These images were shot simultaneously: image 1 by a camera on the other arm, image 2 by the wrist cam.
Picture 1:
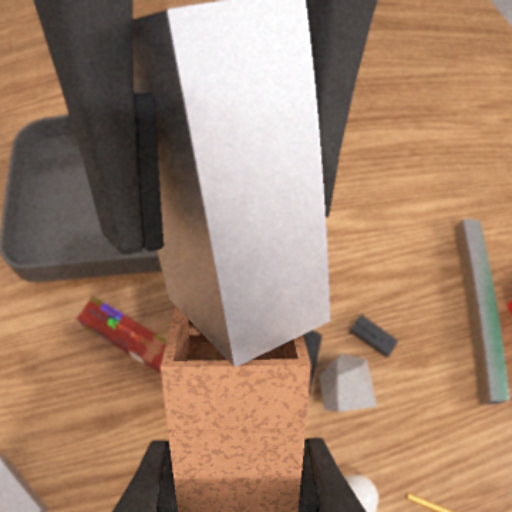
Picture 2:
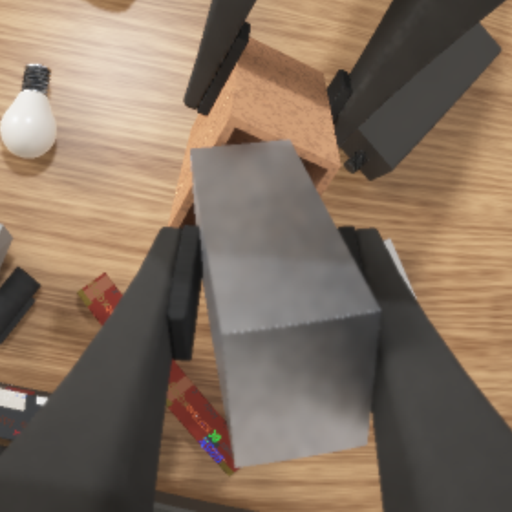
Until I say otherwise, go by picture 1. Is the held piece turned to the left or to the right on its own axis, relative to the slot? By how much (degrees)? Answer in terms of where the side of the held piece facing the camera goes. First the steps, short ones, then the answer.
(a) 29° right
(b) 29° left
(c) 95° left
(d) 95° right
Across its tip, its midline runs from (198, 329) to (286, 290)
Matched to the slot, that would run from (193, 315) to (295, 302)
So it's rolled about 29° to the right
Final answer: a
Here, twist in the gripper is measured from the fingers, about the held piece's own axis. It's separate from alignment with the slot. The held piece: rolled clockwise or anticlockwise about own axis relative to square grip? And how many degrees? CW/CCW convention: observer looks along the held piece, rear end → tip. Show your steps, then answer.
Across its tip, its midline runs from (198, 329) to (286, 290)
Square in the fingers, that would run from (197, 328) to (287, 290)
So it's rolled about 2° anticlockwise
Final answer: 2° anticlockwise
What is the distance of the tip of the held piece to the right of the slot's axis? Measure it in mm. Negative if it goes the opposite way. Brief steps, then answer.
Tip at (244, 308), slot at (234, 322)
Gap along the axis ≈ 2.3 mm
Pushed straight in, it lands at (244, 323)
Its miss has a component of 9.4 px to the right
Scale that way ≈ 6.88 px/mm
Offset = 9.4 / 6.88 = 1.4 mm
Final answer: 1.4
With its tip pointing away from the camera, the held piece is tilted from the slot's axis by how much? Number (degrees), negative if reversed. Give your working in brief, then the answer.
If it were straight, the held piece would be seen about 65° from end-on
It's seen about 56° from end-on
Its rear end leans 65 - 56 = 9° nearer to the camera, so its tip points further from the camera
Final answer: 9
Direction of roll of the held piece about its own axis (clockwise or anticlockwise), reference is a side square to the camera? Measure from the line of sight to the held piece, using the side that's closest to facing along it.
Anticlockwise
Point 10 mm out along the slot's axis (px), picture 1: (233, 257)
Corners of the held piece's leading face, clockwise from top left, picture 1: (169, 298), (251, 265), (330, 321), (234, 367)
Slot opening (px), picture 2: (250, 201)
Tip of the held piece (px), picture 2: (243, 204)
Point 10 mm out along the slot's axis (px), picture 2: (248, 239)
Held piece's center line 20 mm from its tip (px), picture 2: (265, 280)
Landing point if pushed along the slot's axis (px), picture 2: (243, 196)
